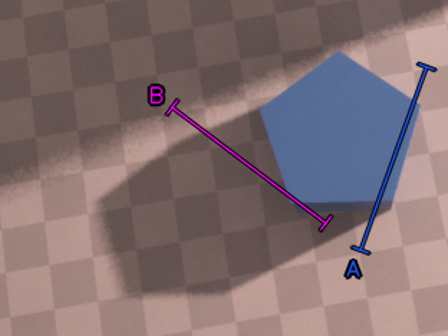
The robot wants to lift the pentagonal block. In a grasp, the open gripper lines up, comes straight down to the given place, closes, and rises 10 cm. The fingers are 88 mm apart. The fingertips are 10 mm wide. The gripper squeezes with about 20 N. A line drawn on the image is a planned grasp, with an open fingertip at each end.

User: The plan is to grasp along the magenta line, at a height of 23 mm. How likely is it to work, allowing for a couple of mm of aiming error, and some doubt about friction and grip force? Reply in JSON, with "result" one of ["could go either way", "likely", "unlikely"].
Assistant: {"result": "unlikely"}
